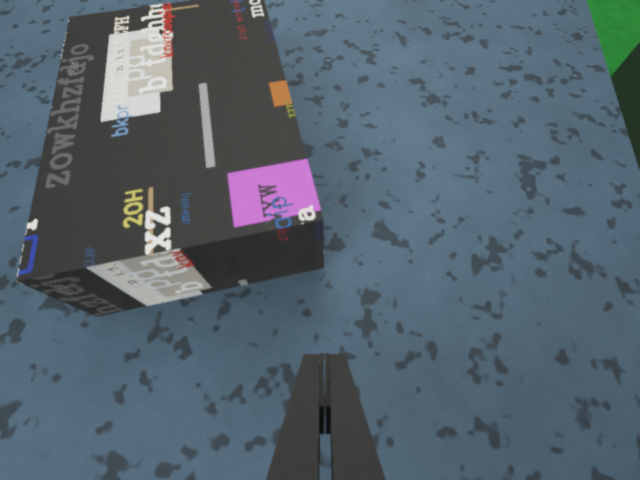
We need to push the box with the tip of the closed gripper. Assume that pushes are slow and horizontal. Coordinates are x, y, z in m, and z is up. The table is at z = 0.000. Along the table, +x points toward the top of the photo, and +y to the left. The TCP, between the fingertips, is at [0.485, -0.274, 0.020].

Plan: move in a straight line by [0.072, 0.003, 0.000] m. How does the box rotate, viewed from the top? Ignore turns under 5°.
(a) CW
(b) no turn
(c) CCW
c

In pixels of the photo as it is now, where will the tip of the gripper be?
[316, 166]

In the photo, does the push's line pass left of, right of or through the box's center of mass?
Right of it

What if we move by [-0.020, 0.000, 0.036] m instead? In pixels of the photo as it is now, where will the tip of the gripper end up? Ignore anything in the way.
[324, 460]

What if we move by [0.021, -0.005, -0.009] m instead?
[338, 304]
